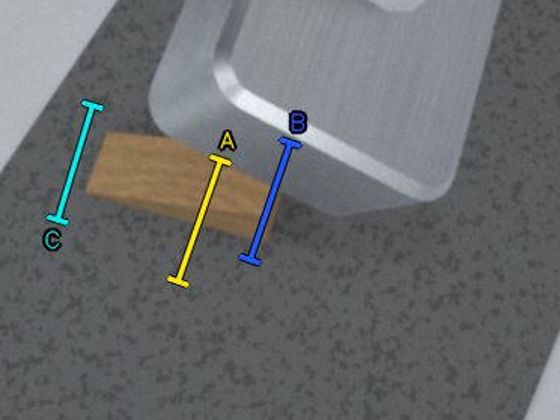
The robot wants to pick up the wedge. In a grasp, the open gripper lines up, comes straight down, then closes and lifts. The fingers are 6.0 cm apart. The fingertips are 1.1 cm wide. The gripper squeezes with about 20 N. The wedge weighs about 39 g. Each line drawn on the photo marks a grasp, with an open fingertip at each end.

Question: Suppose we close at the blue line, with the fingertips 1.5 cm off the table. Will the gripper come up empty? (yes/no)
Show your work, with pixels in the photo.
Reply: Open fingertips: [250, 259] and [290, 142]
Way in: clear.
The fingers overlap it by 2.5 cm from their tips.
Width at the pads: 3.2 cm
Once gripped, the pads press on it head-on.
Weight: about 39 g
Center of mass: [209, 184], 3.1 cm horizontally from the middle of where it's gripped
The pads can hold that.
Answer: no
